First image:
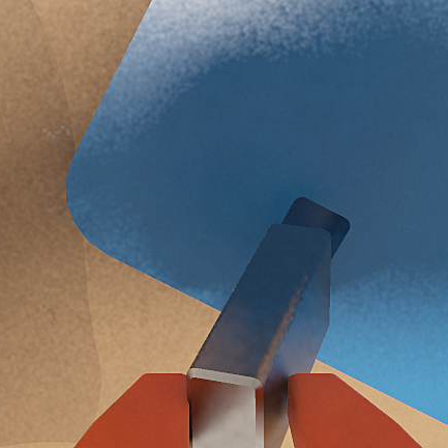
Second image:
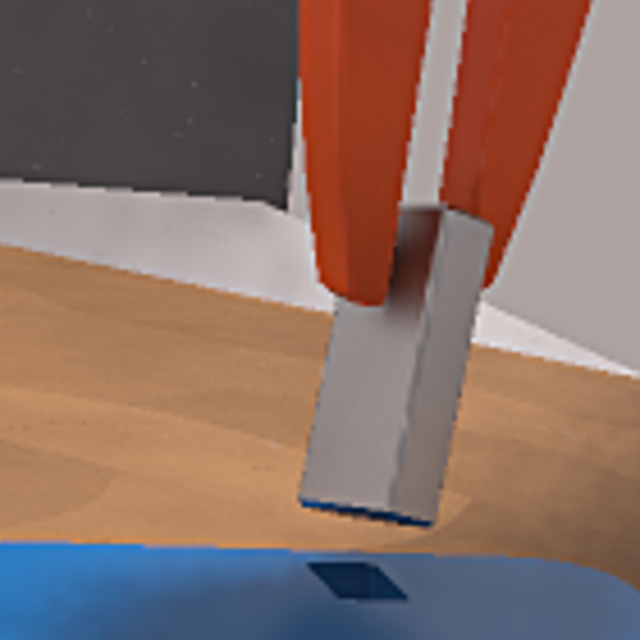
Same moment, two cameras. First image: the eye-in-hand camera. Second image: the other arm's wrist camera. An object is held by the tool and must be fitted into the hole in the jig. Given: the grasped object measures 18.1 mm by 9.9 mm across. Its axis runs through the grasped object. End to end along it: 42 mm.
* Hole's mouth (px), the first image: (298, 254)
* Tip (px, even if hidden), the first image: (300, 275)
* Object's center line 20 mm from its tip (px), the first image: (267, 343)
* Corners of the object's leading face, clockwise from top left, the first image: (274, 225), (327, 231), (325, 323), (274, 316)
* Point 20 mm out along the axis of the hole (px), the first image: (302, 304)
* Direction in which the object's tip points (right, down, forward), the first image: [0.32, -0.39, 0.87]
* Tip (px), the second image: (364, 517)
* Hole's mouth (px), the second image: (357, 580)
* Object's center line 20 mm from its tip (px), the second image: (393, 369)
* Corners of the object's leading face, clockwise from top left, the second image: (299, 505), (387, 518), (430, 529), (343, 516)
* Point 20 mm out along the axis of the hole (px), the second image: (373, 434)
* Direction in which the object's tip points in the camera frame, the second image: [-0.19, 0.98, -0.07]
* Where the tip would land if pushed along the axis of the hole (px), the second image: (357, 580)
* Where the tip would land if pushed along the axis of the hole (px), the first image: (298, 254)
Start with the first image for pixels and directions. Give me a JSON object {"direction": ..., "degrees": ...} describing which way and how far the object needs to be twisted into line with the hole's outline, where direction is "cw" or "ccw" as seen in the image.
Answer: {"direction": "cw", "degrees": 27.3}
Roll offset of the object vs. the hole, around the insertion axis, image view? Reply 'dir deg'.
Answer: ccw 27.3
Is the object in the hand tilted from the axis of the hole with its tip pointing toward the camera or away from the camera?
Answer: Toward
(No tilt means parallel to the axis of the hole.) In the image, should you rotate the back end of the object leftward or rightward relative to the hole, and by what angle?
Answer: Rightward, 15.6°
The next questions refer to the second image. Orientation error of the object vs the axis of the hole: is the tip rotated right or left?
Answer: Left
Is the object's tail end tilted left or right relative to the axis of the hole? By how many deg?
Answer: 5.1° right
